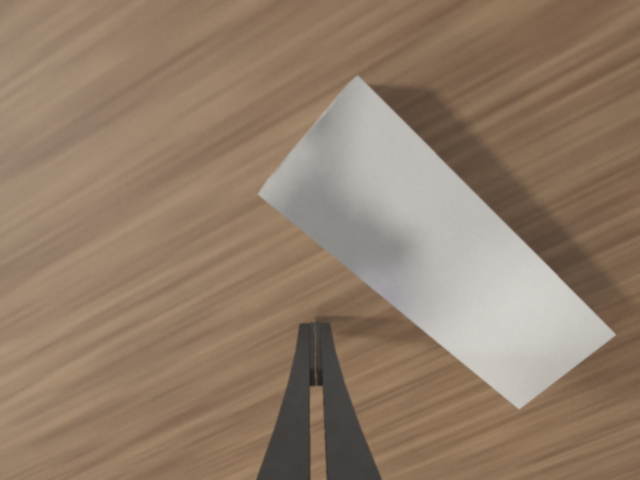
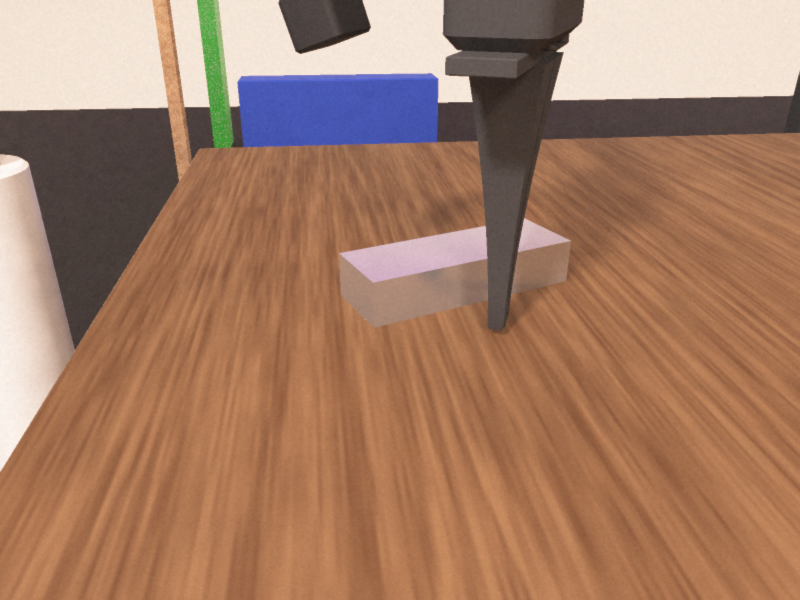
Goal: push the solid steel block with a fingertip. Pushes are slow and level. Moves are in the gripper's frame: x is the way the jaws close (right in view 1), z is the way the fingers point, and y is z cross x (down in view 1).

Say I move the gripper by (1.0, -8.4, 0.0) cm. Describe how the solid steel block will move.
It slides, and turns clockwise by about 30° (seen from above).

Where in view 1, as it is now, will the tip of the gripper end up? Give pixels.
(340, 100)

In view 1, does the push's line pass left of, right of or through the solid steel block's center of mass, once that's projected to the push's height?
Left of it

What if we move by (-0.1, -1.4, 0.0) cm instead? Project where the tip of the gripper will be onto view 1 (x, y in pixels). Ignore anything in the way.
(310, 297)
